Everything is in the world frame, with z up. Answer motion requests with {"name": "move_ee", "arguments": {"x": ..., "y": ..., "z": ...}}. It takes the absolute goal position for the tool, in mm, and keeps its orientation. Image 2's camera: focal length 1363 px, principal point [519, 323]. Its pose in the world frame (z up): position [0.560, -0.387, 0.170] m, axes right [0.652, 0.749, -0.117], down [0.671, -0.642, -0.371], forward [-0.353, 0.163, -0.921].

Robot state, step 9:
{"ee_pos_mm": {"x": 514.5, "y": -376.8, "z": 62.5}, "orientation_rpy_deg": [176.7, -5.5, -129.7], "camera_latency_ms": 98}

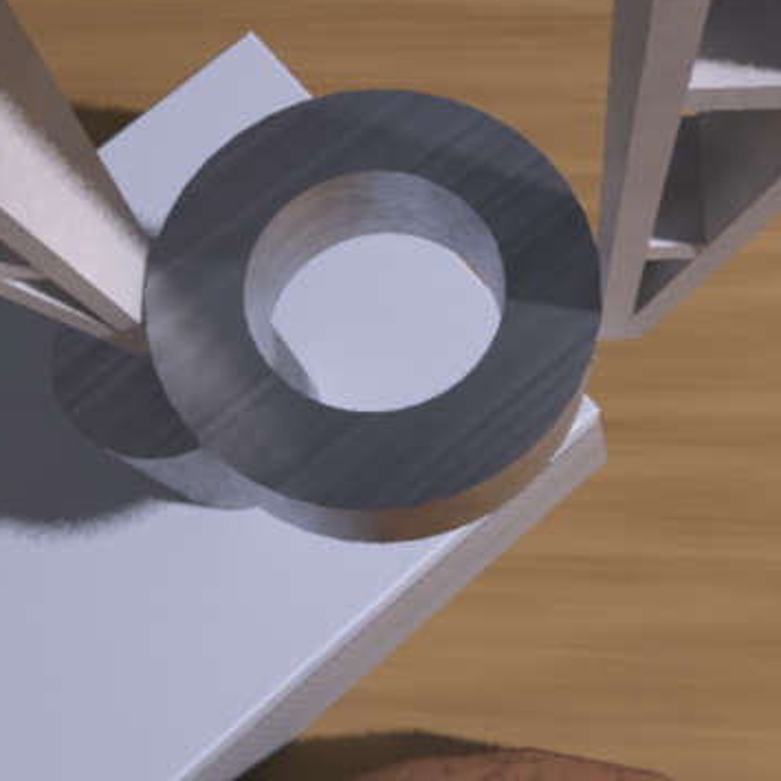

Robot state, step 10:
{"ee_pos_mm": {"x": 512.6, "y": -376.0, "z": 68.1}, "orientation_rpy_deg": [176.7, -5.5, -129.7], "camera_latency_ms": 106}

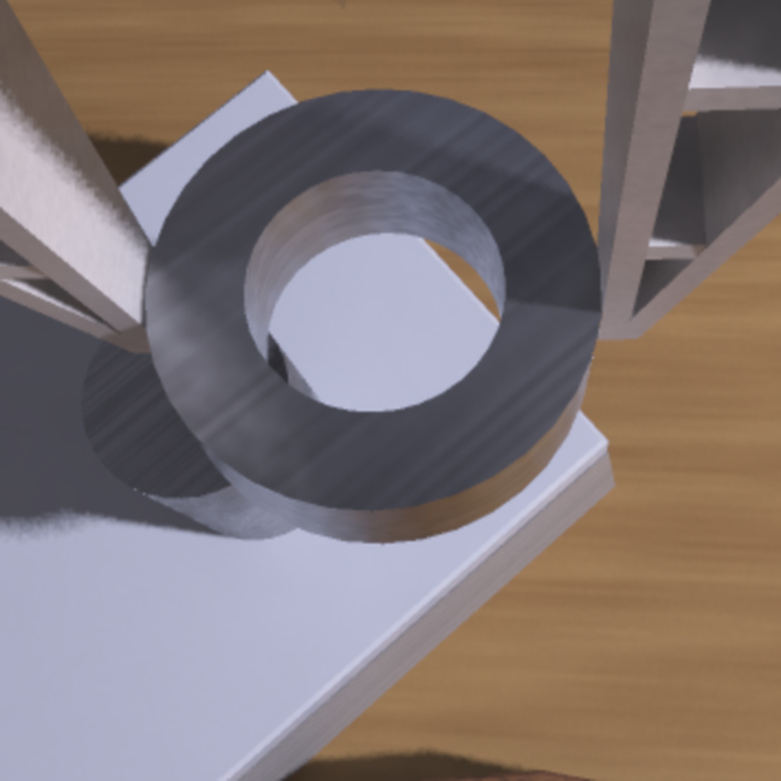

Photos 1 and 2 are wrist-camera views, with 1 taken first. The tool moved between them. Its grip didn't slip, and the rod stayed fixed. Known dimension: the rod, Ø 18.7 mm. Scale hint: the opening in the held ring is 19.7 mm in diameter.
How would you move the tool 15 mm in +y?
{"name": "move_ee", "arguments": {"x": 512.6, "y": -361.0, "z": 68.1}}
